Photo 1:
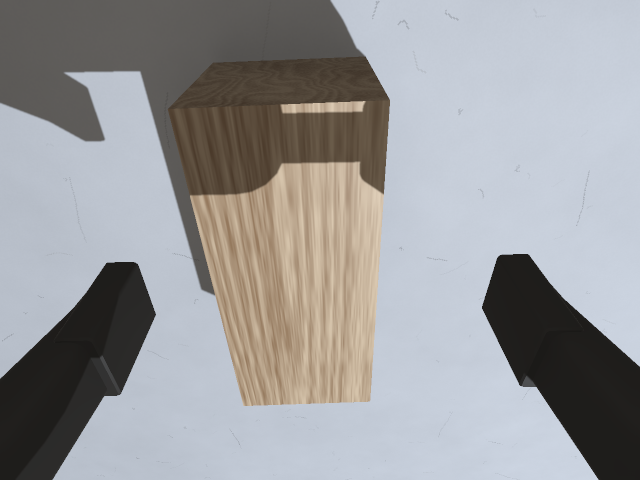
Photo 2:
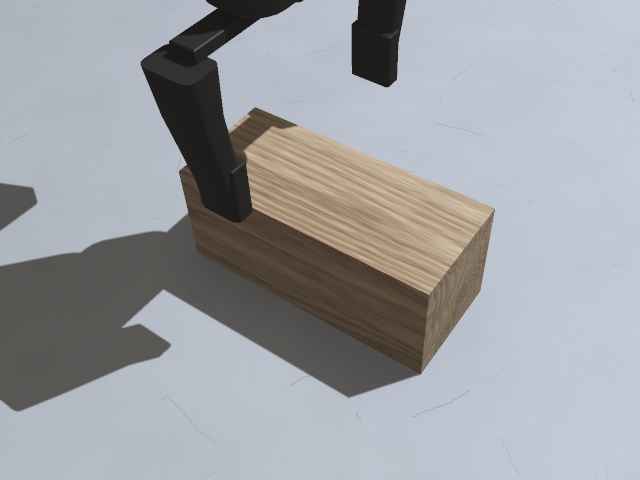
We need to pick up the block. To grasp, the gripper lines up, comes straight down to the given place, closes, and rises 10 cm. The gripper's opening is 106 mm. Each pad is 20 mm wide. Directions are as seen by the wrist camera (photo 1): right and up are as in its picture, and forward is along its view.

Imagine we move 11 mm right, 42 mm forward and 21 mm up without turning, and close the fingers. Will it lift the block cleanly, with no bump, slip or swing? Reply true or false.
true
